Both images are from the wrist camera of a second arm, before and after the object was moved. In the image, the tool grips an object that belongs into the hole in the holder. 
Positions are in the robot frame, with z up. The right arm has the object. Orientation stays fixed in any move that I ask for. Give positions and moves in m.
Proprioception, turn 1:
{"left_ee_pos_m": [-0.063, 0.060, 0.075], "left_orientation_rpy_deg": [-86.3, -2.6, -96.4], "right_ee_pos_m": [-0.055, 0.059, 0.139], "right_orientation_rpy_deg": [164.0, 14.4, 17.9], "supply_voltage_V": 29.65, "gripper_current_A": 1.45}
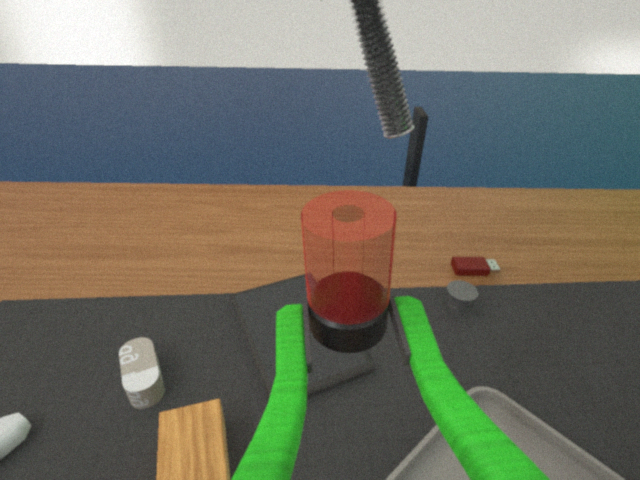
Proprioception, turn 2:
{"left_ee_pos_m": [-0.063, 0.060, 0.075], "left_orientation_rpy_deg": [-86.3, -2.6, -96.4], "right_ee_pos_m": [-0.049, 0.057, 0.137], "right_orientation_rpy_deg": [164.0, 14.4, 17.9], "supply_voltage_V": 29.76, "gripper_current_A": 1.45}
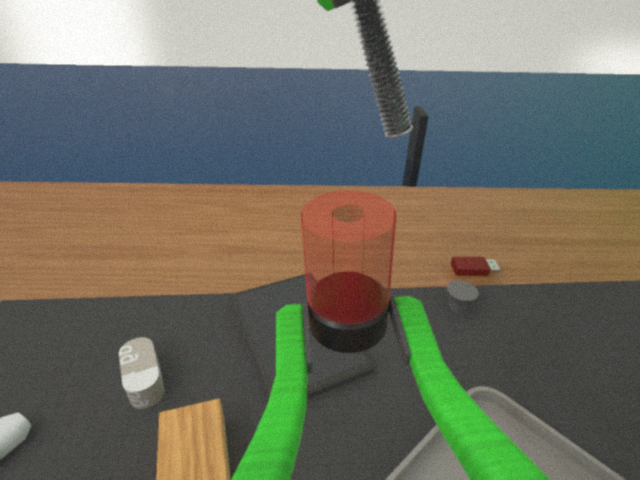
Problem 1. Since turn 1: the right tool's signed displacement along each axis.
[0.006, -0.002, -0.002]

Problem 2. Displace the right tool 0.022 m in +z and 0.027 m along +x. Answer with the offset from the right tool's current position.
[0.027, 0.000, 0.022]
